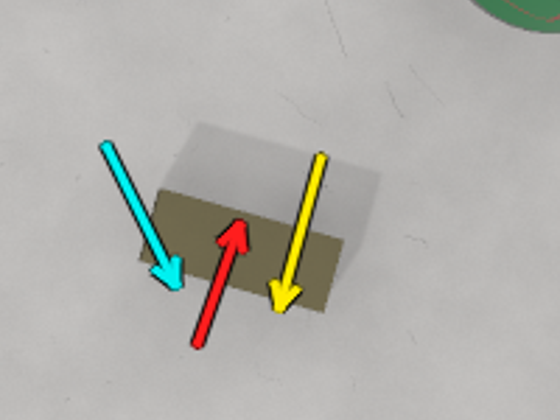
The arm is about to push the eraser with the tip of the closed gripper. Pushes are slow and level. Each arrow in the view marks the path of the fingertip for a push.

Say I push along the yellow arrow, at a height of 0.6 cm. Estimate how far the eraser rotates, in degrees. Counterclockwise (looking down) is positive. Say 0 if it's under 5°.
-49
